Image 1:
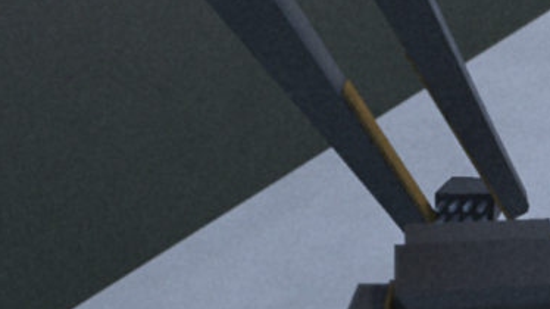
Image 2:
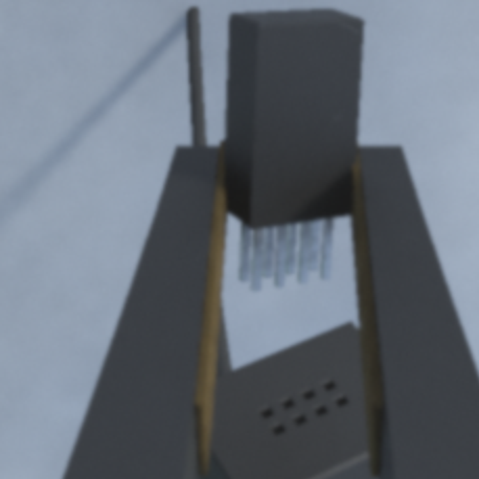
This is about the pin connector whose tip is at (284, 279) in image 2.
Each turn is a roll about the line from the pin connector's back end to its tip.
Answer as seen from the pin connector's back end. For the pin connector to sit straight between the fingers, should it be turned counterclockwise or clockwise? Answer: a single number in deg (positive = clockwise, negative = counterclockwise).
28

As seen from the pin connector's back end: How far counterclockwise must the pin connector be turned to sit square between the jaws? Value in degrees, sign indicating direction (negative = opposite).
-28

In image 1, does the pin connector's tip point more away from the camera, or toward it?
Toward
